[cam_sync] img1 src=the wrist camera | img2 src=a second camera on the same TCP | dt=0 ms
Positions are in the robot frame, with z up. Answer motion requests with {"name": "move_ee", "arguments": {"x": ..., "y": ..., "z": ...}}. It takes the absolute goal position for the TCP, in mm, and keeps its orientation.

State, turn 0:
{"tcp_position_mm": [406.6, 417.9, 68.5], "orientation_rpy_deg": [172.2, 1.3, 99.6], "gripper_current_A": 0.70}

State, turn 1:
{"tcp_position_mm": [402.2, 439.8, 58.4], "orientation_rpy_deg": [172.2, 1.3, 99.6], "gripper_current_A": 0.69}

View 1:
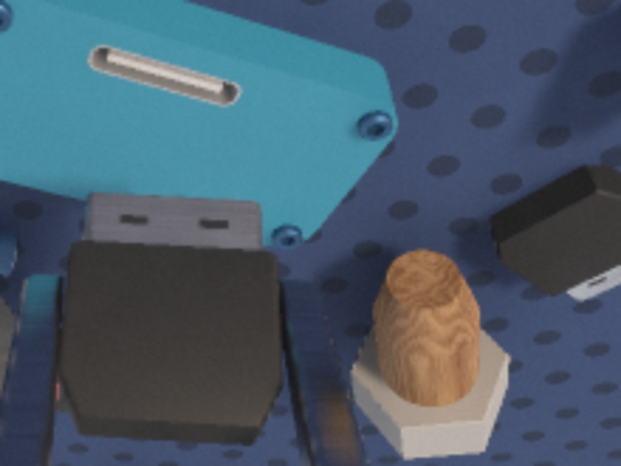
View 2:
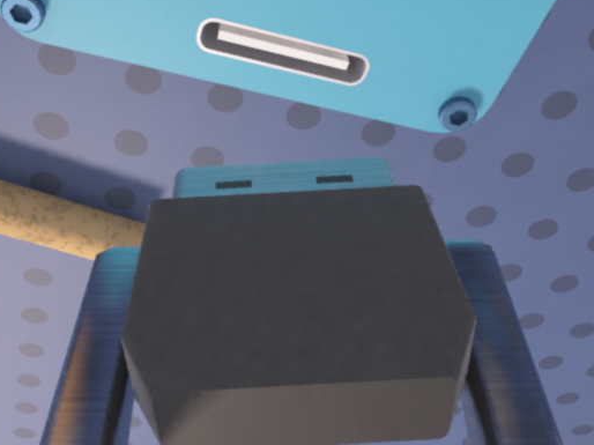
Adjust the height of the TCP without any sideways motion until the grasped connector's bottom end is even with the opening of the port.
{"name": "move_ee", "arguments": {"x": 402.2, "y": 439.8, "z": 27.3}}
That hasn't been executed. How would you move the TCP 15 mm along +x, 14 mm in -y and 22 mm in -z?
{"name": "move_ee", "arguments": {"x": 417.2, "y": 425.8, "z": 36.4}}
